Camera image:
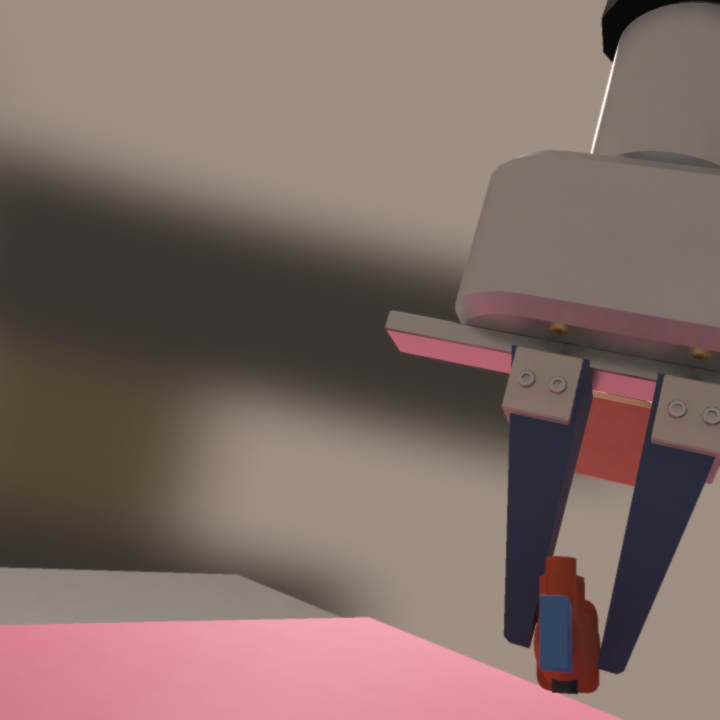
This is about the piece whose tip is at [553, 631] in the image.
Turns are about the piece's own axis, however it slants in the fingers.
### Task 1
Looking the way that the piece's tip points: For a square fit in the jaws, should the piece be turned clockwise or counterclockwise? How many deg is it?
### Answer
Counterclockwise, 13°
